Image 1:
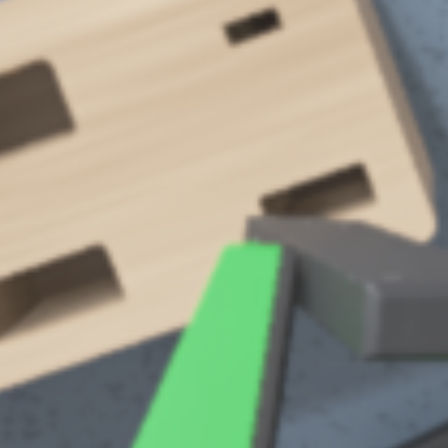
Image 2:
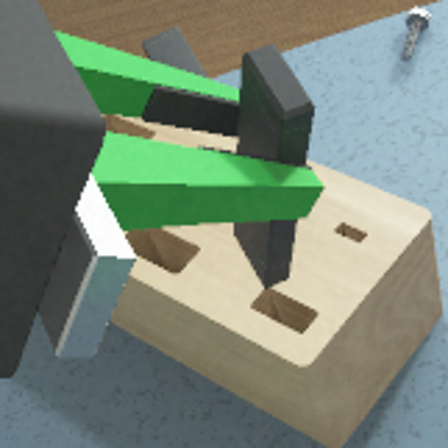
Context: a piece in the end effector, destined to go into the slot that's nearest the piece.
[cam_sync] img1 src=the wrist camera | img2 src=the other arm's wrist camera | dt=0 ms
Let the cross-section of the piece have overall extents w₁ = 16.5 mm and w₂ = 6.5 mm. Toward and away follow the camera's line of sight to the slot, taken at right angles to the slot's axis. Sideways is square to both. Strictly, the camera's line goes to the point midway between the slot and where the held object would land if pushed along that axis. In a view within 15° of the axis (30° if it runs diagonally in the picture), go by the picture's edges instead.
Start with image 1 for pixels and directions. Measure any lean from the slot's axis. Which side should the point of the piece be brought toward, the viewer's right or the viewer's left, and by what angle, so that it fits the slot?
The viewer's right, 17°

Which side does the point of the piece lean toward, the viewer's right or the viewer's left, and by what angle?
The viewer's left, 17°

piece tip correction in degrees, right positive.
17

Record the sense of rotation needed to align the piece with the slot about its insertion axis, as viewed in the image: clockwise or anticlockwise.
anticlockwise

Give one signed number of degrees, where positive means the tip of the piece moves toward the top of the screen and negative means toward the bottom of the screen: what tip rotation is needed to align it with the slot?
7

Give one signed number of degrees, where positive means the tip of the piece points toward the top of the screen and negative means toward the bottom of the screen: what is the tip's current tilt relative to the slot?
-7
